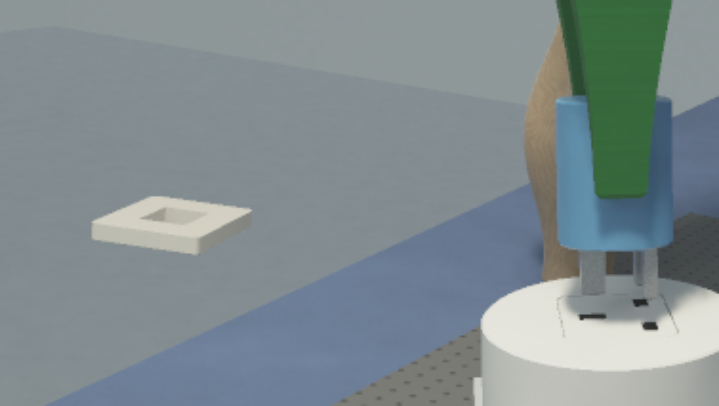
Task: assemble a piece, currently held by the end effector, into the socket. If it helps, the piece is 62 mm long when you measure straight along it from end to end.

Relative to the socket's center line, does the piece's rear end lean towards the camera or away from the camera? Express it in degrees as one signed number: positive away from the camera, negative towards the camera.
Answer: 7.6

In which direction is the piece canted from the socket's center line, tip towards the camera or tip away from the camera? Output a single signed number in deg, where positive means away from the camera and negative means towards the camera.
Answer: -7.6

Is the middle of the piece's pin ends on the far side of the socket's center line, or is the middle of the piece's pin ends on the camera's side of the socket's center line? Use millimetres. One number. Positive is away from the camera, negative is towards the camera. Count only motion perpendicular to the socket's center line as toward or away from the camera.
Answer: 1

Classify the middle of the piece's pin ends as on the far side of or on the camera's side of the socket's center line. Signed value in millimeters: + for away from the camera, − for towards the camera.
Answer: 1
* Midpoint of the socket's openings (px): (615, 315)
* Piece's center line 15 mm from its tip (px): (615, 246)
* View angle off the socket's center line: 69.4°
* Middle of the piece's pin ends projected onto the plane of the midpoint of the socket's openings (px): (615, 314)
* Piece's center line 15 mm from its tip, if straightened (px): (616, 247)
